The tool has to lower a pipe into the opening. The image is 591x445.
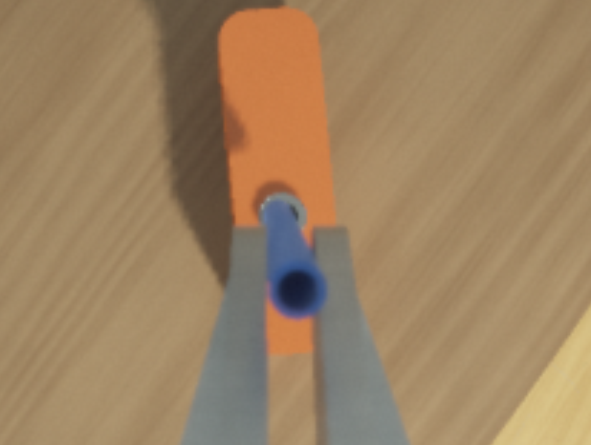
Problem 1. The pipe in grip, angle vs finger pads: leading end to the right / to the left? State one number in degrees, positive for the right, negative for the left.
0.0
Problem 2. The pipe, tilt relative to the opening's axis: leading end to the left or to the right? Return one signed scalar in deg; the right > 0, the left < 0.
3.3
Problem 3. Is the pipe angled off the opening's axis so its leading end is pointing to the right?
yes
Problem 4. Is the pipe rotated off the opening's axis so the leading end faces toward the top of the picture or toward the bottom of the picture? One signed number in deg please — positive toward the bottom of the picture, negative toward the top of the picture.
-5.7
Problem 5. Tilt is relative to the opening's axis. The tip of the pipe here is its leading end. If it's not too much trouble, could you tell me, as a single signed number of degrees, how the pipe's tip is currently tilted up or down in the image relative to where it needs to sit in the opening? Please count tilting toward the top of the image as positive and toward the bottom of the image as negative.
+5.7°
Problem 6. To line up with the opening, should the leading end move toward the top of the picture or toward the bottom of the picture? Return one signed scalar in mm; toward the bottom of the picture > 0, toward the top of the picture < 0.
0.6
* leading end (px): [277, 213]
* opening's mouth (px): [283, 216]
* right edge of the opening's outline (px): [298, 217]
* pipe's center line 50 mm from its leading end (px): [282, 231]
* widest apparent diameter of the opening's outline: 30 px
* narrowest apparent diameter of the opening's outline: 30 px
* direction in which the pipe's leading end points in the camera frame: [0.00, -0.12, 0.99]
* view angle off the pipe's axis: 4.2°
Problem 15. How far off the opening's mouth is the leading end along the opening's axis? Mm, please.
Can't tell exactly when looking along the axis: about 0 to 14 mm. A look from the side would settle it.
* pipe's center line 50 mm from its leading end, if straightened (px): [297, 206]
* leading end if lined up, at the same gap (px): [286, 215]
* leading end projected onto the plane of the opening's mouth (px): [274, 214]
